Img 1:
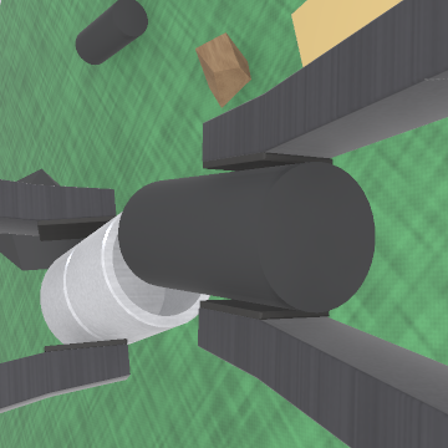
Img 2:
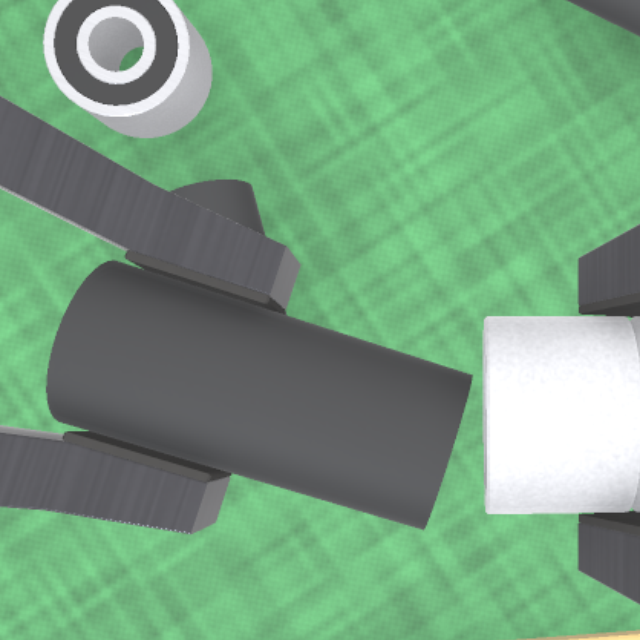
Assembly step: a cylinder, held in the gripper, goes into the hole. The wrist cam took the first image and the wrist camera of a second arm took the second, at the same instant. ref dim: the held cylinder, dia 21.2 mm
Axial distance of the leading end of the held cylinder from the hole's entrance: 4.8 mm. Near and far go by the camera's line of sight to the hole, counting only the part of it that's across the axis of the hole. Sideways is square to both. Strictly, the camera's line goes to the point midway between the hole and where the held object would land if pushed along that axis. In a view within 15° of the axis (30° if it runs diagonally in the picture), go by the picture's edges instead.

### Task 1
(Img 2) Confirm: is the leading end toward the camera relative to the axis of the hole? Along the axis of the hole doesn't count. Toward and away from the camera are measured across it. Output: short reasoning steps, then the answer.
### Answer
Img 2: leading end at [448, 451], hole at [484, 415]
Img 1: leading end at [167, 233], hole at [161, 263]
Let g be the gap along the axis, d the offset away from img 2's camera, and s the offset downward in img 2
s ≈ 4.8 mm
In img 2 it looks 4.8 mm out along the axis: 1.0 g + 0.02 d = 4.8
In img 1 it looks 3.9 mm out along the axis: 0.55 g + 0.76 d + 0.34 s = 3.9
Solving: g = 4.8 mm, d = -0.5 mm
Answer: yes
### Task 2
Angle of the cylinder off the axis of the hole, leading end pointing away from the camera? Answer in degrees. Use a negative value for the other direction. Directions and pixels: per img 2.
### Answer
3
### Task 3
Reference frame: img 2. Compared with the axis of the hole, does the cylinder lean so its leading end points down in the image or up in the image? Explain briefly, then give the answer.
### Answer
Leading end at [448, 451]
30 mm back along its center line: [222, 382]
If it were straight, that would be at [214, 454]
The difference has a component of 72.1 px up in the image
At about 7.83 px/mm, that's 72.1 / 7.83 = 9.2 mm
Its back end leans asin(9.2 / 30) = 18° that way, so its leading end points down in the image
Answer: down
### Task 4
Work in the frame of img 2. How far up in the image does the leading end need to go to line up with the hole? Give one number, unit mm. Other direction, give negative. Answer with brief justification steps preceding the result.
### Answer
Leading end at [448, 451], hole at [484, 415]
Gap along the axis ≈ 4.8 mm
Pushed straight in, it lands at [485, 451]
Its miss has a component of 36.2 px down in the image
Scale that way ≈ 7.58 px/mm
Offset = 36.2 / 7.58 = 4.8 mm
Answer: 4.8
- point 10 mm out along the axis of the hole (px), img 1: [186, 249]
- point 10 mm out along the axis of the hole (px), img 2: [408, 415]
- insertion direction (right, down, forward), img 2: [1.00, -0.01, 0.07]
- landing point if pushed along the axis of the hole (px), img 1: [155, 240]
